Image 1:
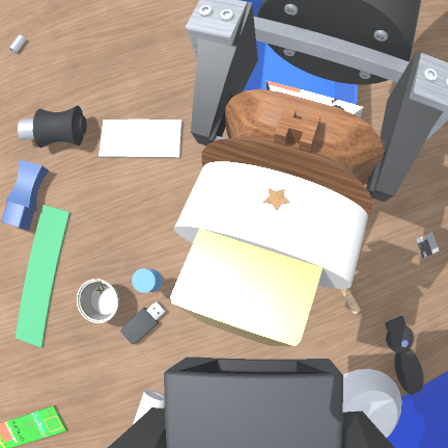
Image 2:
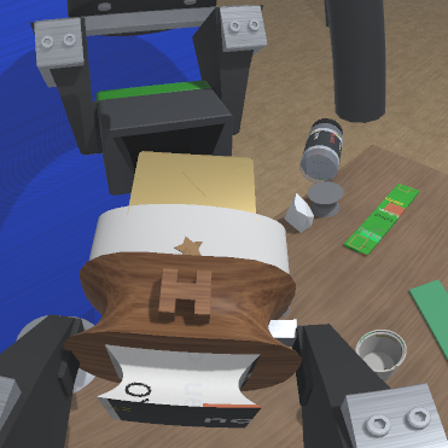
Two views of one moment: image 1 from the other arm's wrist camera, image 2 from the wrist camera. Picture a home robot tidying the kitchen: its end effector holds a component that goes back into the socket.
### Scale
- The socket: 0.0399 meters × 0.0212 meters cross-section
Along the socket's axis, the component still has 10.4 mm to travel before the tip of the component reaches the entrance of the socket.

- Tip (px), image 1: (234, 330)
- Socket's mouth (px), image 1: (255, 366)
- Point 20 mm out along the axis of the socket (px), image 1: (255, 297)
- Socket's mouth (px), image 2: (170, 156)
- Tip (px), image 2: (195, 173)
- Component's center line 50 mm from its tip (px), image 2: (186, 307)
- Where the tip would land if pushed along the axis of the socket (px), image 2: (187, 157)
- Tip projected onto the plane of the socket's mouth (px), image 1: (234, 365)

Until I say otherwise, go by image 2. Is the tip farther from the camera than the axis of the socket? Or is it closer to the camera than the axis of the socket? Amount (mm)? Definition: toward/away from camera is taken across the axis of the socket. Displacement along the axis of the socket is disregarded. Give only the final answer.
Farther, 3 mm

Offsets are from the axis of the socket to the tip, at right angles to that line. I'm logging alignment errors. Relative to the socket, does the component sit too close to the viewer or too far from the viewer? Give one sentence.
It sits too far from the viewer.

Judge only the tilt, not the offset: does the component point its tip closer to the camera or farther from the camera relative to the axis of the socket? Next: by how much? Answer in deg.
Closer, 7 degrees

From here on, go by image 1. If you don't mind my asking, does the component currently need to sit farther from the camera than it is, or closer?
closer

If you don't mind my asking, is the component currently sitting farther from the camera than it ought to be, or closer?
farther
